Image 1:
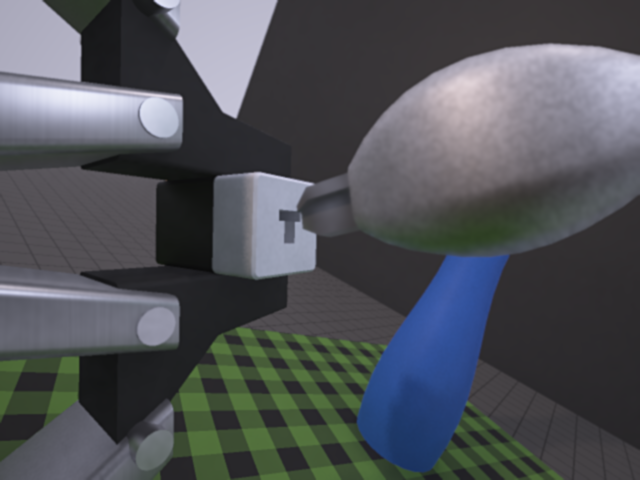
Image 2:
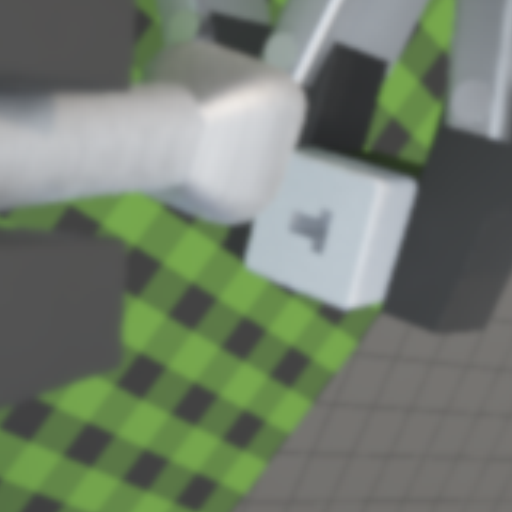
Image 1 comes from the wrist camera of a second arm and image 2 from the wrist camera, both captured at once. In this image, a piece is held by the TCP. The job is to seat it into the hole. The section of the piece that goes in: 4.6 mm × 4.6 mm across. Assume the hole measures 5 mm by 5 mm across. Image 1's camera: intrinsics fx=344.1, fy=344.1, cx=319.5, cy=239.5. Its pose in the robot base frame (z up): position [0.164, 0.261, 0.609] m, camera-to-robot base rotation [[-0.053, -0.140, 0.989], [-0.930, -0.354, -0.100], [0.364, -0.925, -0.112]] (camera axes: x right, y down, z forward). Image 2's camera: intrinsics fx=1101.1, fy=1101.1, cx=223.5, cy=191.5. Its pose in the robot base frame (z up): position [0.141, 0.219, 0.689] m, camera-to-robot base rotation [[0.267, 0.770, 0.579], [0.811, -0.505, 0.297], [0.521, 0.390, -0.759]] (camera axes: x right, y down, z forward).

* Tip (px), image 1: [304, 218]
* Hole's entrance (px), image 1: [289, 227]
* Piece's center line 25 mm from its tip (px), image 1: [614, 132]
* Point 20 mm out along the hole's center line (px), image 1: [422, 231]
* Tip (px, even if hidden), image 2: [283, 125]
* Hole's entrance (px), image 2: [308, 226]
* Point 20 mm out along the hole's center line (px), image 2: [199, 235]
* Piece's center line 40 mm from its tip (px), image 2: [74, 143]
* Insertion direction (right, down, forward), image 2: [0.58, -0.02, 0.81]
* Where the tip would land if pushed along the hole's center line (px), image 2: [340, 129]
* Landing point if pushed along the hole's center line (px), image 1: [231, 217]
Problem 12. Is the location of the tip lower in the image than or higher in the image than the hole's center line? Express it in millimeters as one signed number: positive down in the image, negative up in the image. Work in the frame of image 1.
-1
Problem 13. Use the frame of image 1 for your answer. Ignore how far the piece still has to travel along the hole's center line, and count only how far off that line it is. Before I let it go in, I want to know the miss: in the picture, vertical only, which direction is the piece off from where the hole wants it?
Up
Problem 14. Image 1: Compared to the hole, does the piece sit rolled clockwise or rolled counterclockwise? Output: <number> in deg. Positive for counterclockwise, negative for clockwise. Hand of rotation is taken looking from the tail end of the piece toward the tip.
-5
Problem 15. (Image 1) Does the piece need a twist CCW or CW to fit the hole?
It needs a 5° twist CCW.
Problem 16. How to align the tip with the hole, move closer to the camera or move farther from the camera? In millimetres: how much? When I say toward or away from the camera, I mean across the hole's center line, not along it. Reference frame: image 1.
Farther, 11 mm
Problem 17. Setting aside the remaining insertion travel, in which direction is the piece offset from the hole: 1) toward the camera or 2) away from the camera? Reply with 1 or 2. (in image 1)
1
